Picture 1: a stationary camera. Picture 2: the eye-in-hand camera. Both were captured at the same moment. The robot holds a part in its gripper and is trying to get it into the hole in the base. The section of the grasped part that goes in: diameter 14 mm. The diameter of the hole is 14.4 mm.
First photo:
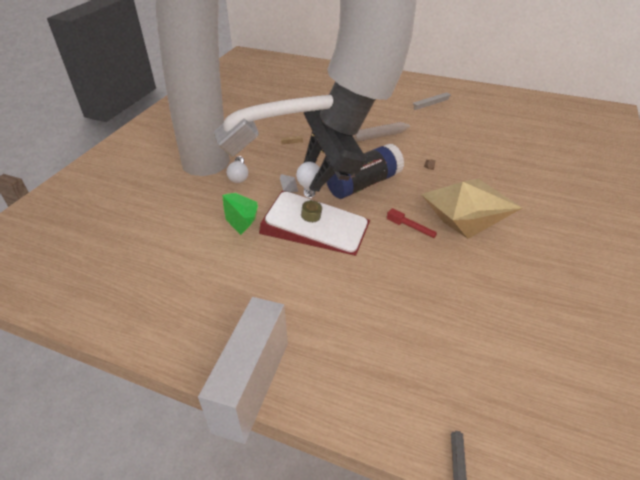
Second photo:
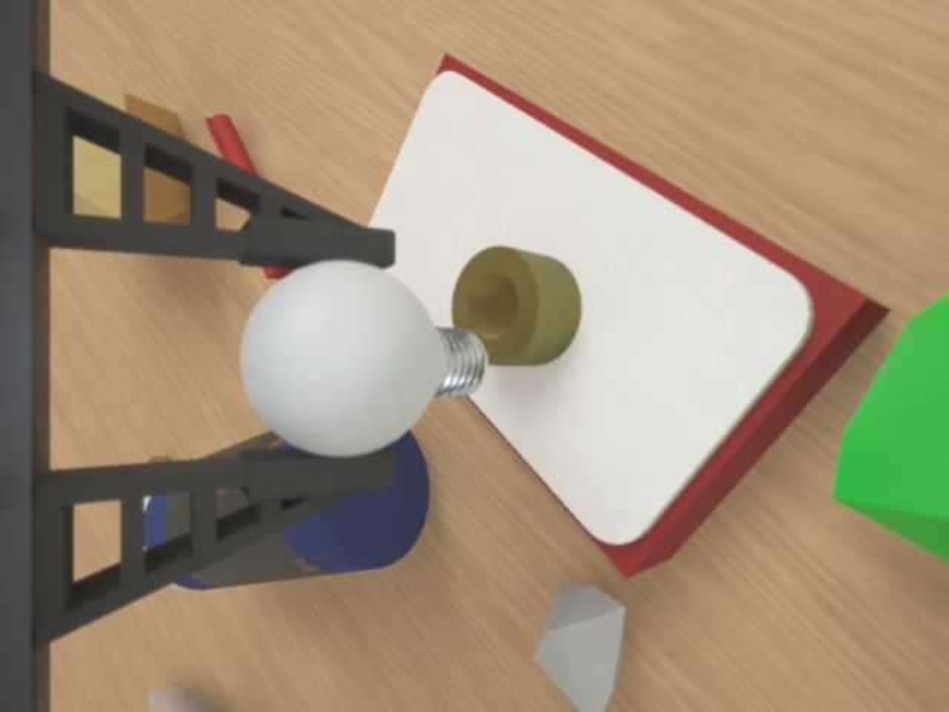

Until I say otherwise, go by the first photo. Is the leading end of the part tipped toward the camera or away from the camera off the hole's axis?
away

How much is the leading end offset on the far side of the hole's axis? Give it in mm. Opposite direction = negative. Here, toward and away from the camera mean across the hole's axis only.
11

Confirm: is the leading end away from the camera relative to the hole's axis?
yes

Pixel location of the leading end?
[309, 194]

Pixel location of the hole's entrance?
[312, 206]

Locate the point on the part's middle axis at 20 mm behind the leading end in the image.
[309, 182]

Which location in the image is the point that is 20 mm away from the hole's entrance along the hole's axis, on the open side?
[314, 194]

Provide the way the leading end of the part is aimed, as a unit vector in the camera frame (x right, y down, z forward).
[0.01, 0.65, 0.76]

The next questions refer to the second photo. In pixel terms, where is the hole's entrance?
[492, 305]

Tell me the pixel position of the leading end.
[460, 363]

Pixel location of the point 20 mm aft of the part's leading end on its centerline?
[393, 360]

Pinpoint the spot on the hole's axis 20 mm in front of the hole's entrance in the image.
[422, 297]

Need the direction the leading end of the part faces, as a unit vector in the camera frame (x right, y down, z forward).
[0.56, 0.03, 0.83]

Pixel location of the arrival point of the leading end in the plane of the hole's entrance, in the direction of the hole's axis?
[493, 363]

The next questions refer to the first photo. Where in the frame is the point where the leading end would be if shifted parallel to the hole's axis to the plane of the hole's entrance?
[308, 200]

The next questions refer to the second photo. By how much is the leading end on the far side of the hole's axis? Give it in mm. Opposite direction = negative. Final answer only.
-2

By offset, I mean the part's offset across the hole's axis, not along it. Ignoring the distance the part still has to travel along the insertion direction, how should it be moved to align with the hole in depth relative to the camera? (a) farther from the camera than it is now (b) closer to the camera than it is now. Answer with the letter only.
a
